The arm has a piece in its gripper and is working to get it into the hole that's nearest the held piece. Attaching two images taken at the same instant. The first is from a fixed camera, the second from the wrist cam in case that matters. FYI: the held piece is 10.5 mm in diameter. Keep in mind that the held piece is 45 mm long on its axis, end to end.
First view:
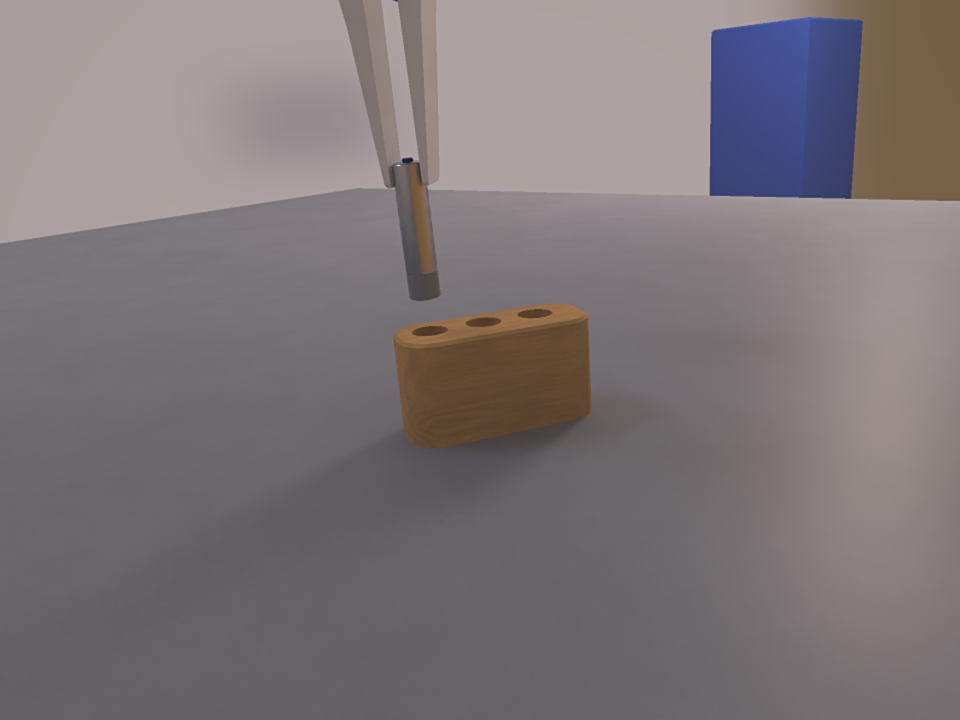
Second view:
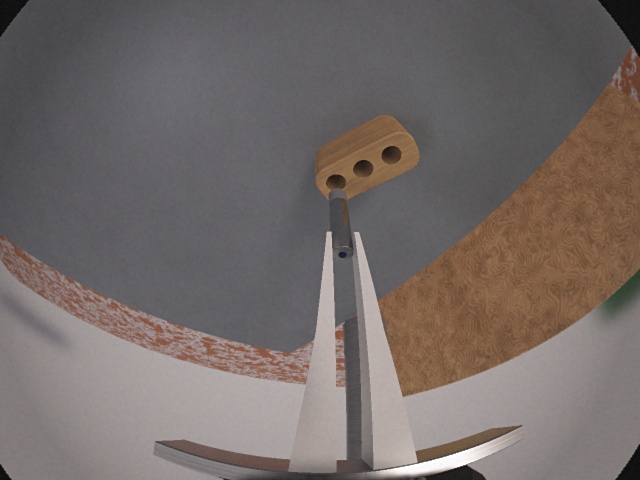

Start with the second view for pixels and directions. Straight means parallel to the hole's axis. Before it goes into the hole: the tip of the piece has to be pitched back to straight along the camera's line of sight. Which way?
Away from the lens
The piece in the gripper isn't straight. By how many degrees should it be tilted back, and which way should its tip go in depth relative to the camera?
2°, tip away from the camera
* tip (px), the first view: (425, 296)
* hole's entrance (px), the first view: (429, 330)
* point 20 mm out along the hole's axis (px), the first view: (423, 273)
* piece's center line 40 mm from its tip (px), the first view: (409, 175)
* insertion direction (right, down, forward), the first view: [0.08, 0.95, 0.31]
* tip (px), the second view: (337, 195)
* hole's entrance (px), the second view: (336, 182)
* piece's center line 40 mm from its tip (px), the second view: (341, 247)
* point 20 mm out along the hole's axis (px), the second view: (338, 201)
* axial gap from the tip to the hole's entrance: 12.1 mm
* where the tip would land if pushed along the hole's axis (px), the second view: (336, 184)
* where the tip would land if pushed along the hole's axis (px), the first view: (428, 331)
